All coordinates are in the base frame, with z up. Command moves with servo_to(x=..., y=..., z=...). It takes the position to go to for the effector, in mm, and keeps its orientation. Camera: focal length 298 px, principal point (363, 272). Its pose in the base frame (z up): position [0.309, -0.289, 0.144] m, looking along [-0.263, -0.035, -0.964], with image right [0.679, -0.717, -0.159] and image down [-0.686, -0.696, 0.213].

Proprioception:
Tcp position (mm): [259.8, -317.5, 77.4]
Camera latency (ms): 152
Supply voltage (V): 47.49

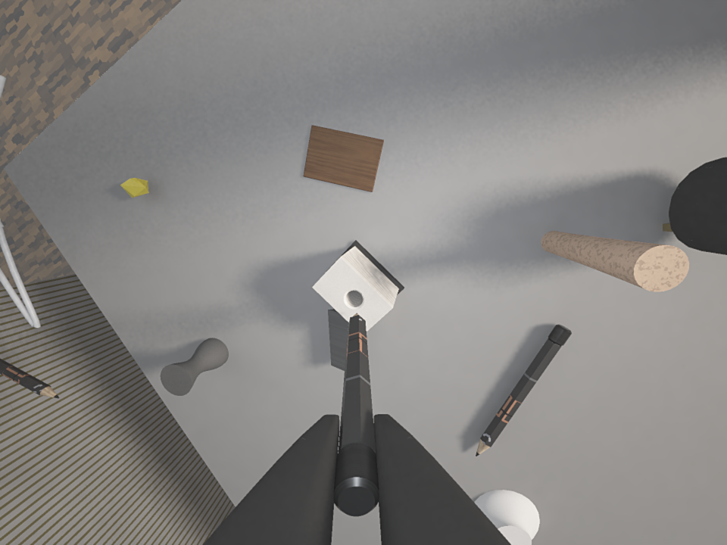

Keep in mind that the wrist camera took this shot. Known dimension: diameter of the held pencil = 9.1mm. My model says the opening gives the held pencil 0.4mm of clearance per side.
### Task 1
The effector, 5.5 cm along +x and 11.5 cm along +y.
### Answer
servo_to(x=314.8, y=-202.5, z=77.4)
